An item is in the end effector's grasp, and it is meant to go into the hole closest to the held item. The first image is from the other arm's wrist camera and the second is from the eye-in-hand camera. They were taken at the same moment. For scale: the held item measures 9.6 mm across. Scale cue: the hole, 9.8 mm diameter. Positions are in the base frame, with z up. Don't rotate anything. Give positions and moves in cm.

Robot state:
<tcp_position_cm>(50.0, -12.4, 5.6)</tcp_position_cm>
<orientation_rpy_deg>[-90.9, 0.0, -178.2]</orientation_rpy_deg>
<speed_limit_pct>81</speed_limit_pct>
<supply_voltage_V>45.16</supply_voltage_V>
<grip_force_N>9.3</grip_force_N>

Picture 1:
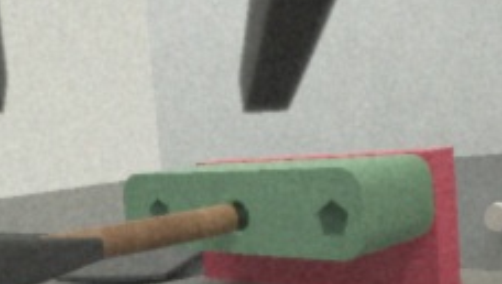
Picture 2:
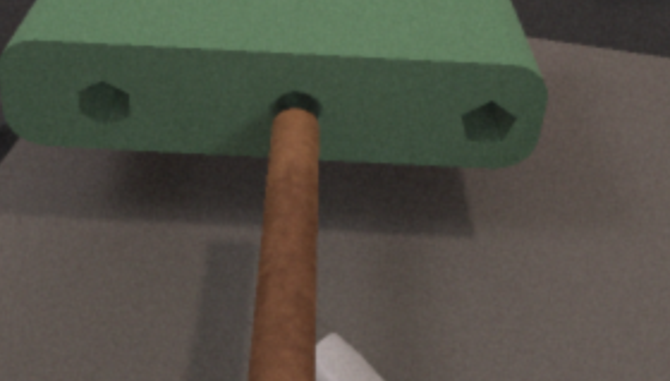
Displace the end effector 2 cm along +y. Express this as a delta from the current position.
(0.0, 2.0, 0.0)
